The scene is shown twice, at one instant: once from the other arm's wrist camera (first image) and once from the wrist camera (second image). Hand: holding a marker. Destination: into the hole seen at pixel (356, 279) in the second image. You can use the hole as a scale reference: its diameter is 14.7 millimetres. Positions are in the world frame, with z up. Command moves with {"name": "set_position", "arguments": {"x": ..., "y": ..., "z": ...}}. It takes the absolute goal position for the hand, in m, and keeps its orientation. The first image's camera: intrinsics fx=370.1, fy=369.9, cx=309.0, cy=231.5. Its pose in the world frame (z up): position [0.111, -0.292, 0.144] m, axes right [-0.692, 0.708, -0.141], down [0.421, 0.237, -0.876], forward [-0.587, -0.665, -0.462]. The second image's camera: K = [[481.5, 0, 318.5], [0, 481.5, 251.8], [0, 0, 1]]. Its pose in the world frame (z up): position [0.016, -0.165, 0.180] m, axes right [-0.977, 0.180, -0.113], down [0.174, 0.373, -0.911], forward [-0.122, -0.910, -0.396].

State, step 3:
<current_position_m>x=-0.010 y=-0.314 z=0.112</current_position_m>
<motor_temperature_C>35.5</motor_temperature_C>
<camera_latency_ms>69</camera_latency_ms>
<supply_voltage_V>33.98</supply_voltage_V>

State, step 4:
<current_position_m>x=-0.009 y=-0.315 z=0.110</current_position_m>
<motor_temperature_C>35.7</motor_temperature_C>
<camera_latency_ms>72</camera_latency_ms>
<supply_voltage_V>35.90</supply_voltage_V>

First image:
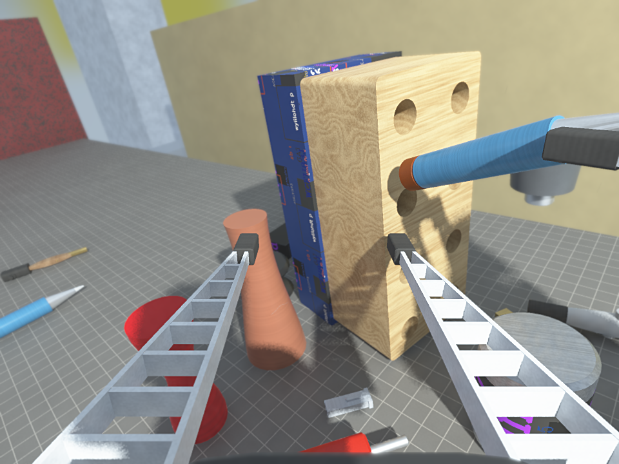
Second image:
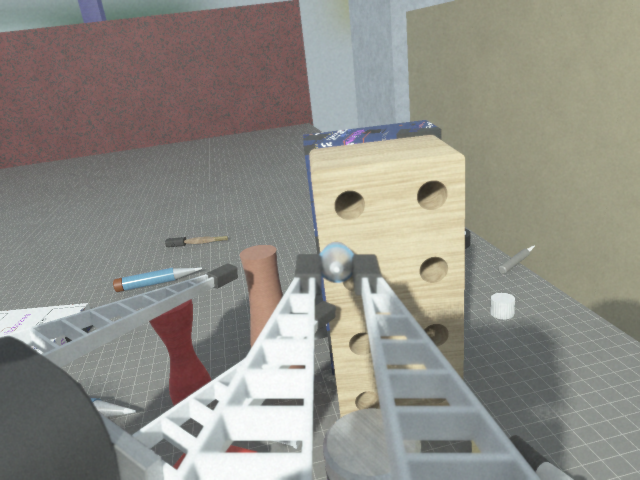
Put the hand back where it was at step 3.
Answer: {"name": "set_position", "arguments": {"x": -0.010, "y": -0.314, "z": 0.112}}

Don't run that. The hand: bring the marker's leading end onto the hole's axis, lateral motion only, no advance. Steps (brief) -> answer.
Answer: Now at x=-0.009 y=-0.315 z=0.110
Move by x=-0.009 y=0.001 z=-0.018
x: -0.009 - 0.009 = -0.018
y: -0.315 + 0.001 = -0.314
z: 0.110 - 0.018 = 0.092
Answer: {"name": "set_position", "arguments": {"x": -0.018, "y": -0.314, "z": 0.092}}
